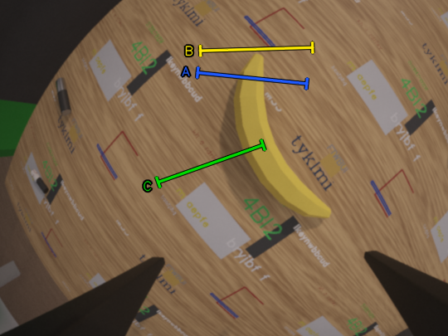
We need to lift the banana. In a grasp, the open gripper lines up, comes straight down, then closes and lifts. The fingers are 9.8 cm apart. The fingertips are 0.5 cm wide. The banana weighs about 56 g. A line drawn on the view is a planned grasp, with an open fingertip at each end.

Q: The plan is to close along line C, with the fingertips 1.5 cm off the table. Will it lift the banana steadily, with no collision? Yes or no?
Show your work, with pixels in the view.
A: Open fingertips: [158, 182] and [263, 145]
Way in: a finger hits the banana at [267, 146].
Answer: No
